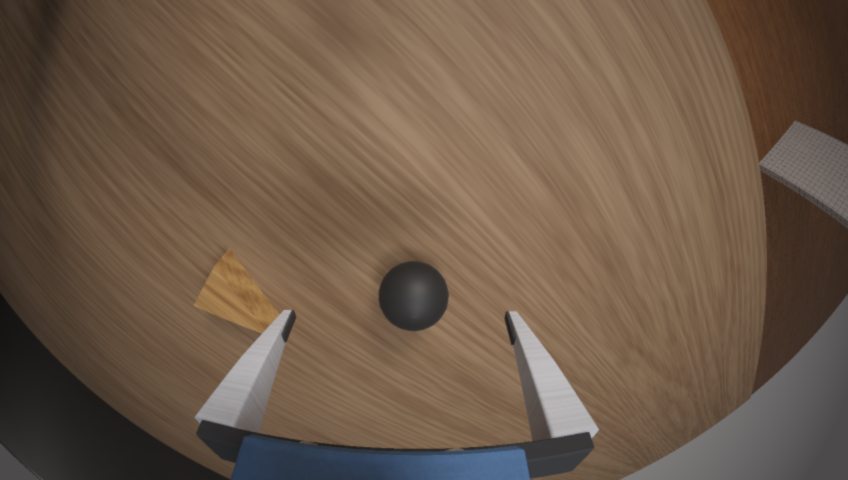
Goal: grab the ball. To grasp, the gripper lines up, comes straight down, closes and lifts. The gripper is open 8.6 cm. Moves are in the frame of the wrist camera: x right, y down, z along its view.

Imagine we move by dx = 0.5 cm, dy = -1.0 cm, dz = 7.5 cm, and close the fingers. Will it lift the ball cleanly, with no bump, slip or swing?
No

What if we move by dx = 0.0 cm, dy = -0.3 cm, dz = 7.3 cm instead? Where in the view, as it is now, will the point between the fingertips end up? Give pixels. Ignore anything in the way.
(407, 285)

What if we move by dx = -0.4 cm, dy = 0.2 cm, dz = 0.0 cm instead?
(388, 320)

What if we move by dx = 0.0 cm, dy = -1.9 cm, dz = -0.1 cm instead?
(397, 270)

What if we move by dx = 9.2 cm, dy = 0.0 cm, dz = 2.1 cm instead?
(586, 300)
